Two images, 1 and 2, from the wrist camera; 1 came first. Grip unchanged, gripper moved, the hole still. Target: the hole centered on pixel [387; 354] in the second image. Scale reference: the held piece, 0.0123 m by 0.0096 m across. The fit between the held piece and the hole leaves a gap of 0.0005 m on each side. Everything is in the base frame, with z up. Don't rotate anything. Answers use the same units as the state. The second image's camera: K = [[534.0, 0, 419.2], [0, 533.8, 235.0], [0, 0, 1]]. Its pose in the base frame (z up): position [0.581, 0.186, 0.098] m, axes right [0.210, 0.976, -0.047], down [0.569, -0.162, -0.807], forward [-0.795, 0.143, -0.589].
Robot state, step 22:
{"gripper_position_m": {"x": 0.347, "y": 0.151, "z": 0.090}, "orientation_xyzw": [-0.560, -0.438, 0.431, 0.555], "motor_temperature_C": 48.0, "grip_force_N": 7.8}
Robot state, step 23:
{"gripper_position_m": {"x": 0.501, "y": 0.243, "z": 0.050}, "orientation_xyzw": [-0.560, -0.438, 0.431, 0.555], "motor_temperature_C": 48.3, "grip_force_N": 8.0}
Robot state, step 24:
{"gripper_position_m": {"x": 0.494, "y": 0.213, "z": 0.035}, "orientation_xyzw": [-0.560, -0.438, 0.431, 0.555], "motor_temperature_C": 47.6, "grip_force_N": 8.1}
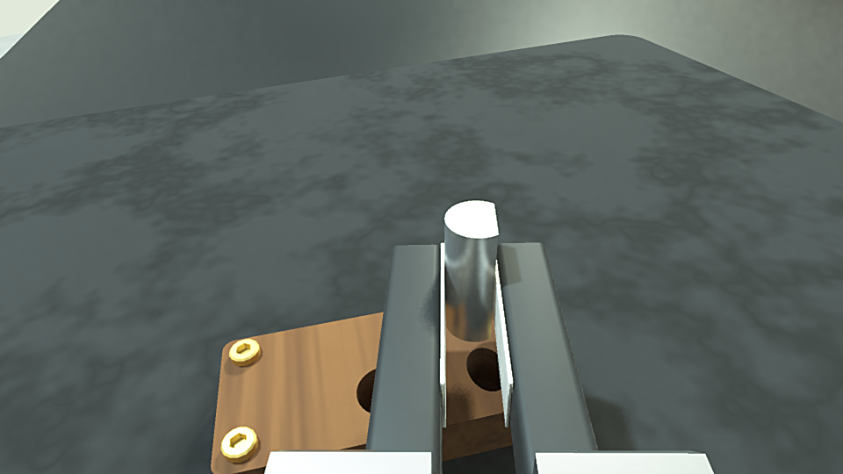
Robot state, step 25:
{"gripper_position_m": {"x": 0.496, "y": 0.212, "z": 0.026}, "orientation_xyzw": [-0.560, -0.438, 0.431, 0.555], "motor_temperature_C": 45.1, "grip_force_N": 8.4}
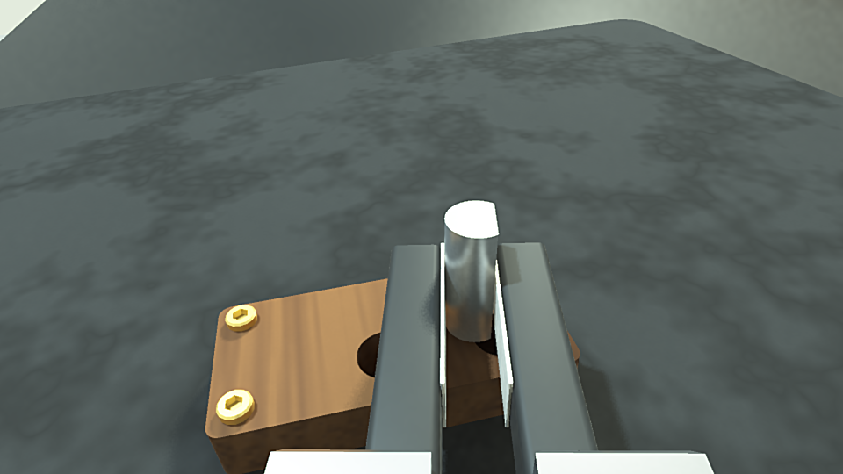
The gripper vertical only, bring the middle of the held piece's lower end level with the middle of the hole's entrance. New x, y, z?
{"x": 0.496, "y": 0.212, "z": 0.025}

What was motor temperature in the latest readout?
45.1 C
